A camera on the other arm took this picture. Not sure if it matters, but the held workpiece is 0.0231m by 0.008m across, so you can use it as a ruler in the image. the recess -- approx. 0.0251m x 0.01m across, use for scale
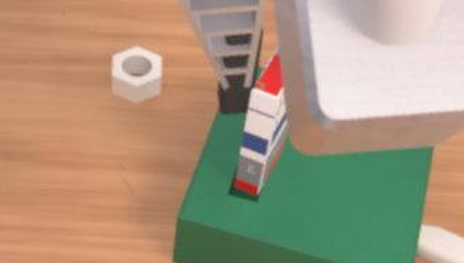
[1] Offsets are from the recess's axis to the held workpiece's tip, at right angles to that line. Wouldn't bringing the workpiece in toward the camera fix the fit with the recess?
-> Yes
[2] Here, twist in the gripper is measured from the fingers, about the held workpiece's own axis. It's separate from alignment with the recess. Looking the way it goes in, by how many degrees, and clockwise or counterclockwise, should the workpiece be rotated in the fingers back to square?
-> It should be rotated 31° counterclockwise back to square.
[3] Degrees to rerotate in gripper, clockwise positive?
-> -31°
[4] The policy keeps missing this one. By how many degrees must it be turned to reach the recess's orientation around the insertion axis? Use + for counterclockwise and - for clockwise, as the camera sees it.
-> 9°
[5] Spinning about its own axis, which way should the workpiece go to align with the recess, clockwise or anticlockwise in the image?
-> It should go anticlockwise.
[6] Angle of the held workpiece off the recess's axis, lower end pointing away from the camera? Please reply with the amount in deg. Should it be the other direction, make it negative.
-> 0
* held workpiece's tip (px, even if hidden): (259, 167)
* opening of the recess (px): (251, 170)
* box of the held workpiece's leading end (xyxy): [235, 141, 281, 194]
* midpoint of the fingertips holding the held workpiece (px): (271, 99)
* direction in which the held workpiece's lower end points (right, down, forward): [0.02, 0.63, 0.78]
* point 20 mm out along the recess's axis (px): (259, 130)
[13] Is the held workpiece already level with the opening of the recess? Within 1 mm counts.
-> yes
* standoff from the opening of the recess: 0.2 mm
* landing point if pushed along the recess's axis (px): (259, 167)
